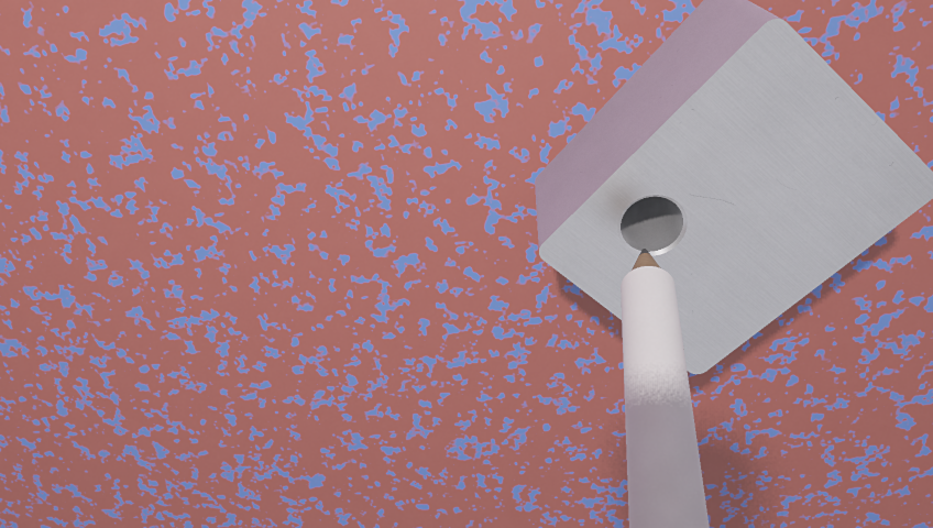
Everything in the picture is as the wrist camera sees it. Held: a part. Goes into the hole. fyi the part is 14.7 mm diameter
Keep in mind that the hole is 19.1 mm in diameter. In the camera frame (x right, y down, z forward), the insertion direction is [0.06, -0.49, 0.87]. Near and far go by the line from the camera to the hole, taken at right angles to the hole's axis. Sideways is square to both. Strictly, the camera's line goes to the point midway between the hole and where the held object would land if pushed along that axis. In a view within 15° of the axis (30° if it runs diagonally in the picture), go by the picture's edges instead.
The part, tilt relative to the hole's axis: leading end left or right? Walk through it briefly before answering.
Leading end at (644, 250)
50 mm back along its center line: (654, 366)
If it were straight, that would be at (678, 351)
The difference has a component of 28.0 px left
At about 4.29 px/mm, that's 28.0 / 4.29 = 6.5 mm
Its back end leans asin(6.5 / 50) = 7° that way, so its leading end points right
Answer: right
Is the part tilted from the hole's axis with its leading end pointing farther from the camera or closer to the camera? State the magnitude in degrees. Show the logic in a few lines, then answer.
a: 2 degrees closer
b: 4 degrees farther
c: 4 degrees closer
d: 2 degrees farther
If it were straight, the part would be seen about 30° from end-on
It's seen about 34° from end-on
Its back end leans 34 - 30 = 4° farther from the camera, so its leading end points closer to the camera
Answer: c
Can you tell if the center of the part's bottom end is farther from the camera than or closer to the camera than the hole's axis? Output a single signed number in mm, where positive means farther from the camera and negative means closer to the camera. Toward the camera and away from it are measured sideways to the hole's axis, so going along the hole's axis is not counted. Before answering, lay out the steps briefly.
Leading end at (644, 250), hole at (652, 226)
Gap along the axis ≈ 9.3 mm
Pushed straight in, it lands at (639, 236)
Its miss has a component of 5.1 px farther from the camera
Scale that way ≈ 2.83 px/mm
Offset = 5.1 / 2.83 = 1.8 mm
Answer: 1.8
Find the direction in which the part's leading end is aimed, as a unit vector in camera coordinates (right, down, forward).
[0.16, -0.58, 0.80]
